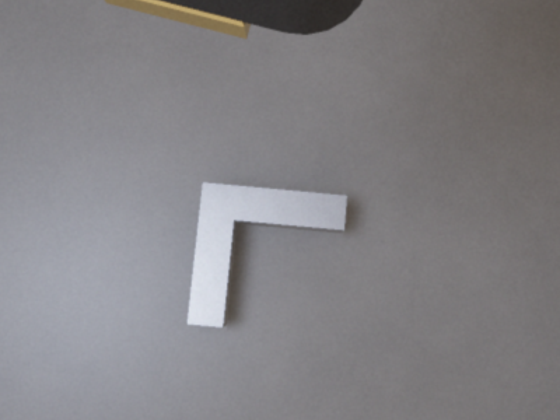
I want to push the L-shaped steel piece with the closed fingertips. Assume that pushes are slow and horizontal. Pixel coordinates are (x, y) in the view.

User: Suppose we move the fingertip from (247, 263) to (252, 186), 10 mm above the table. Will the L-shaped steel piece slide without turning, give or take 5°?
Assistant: Yes
